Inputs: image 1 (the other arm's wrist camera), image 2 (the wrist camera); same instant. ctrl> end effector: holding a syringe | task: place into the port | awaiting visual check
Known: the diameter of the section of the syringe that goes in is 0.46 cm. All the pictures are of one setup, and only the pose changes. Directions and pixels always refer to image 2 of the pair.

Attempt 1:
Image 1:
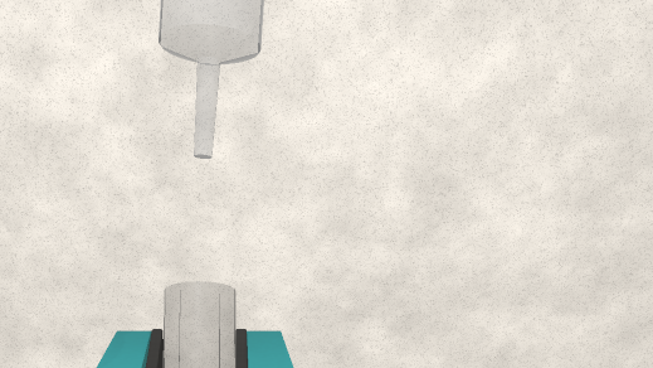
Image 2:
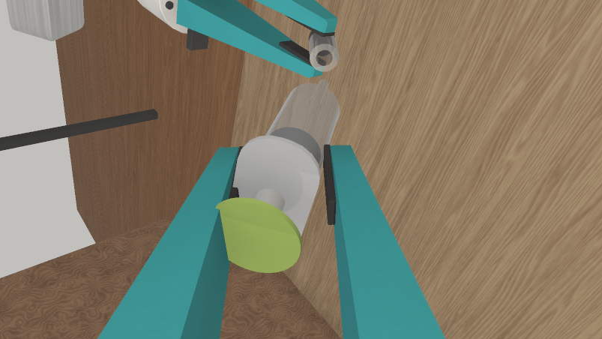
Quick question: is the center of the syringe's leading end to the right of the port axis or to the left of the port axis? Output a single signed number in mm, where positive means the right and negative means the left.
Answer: -1.4
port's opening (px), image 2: (324, 58)

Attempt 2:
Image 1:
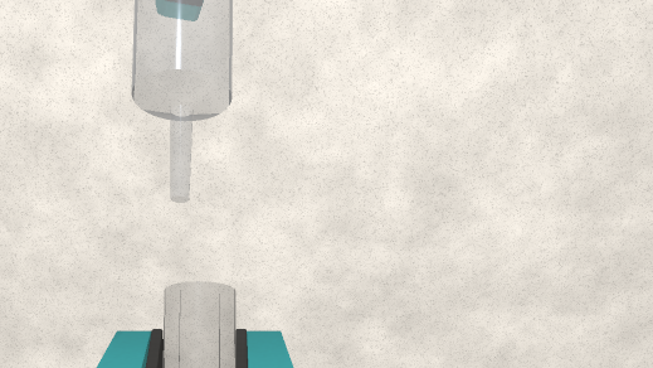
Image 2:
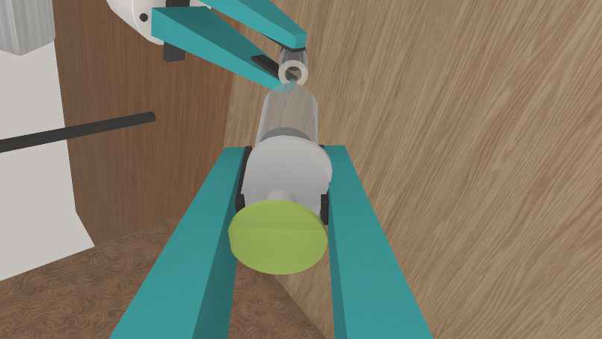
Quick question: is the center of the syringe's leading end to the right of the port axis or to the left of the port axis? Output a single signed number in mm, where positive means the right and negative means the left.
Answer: 0.0
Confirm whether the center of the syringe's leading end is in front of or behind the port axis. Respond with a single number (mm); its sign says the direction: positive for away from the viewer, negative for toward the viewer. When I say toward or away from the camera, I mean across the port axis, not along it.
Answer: -4.2
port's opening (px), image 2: (293, 74)

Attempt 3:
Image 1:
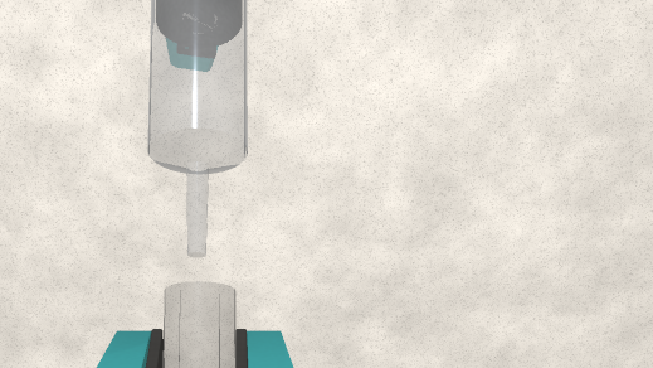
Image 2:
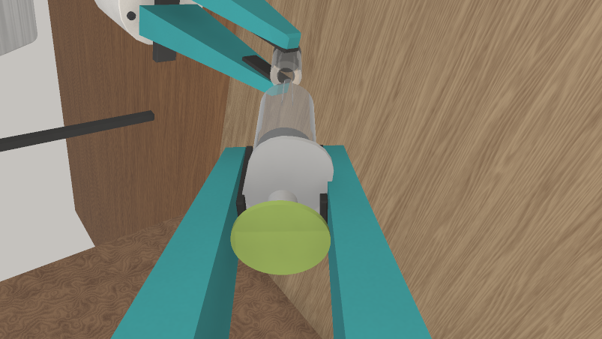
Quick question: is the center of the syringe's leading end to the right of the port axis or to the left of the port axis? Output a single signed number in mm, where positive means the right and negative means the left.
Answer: +1.2
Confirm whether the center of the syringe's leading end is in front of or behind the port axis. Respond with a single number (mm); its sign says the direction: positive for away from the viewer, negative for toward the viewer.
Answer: -0.6
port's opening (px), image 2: (285, 76)

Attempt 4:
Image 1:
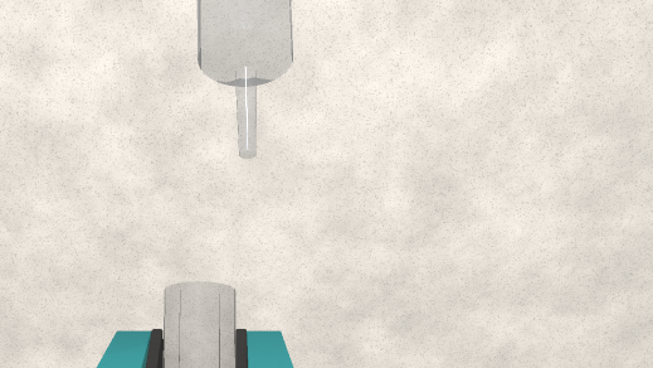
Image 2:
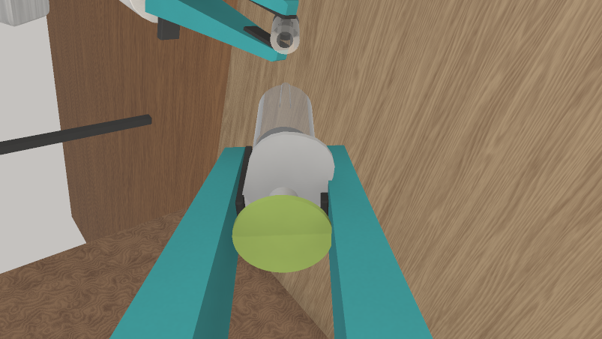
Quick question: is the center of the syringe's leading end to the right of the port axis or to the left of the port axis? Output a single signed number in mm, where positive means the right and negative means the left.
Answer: +1.3
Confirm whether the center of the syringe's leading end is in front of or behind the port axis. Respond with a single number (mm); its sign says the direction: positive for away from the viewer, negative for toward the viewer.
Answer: +9.9
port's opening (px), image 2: (284, 40)
